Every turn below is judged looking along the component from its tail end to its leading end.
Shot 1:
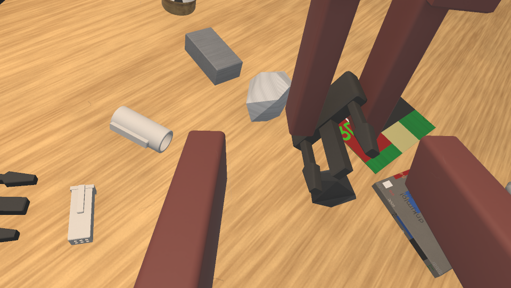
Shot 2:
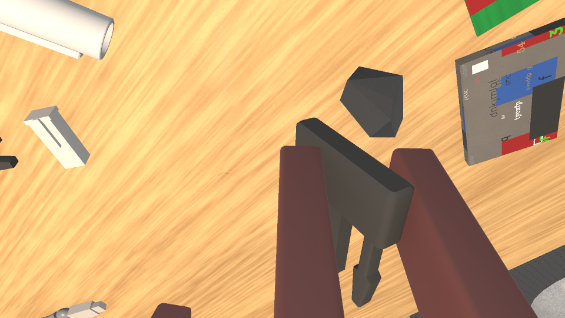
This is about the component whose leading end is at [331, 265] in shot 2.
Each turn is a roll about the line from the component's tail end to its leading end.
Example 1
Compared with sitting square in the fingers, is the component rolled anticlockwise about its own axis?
yes

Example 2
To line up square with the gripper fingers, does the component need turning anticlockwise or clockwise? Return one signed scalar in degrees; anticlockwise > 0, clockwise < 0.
-31

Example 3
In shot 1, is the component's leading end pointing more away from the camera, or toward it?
toward
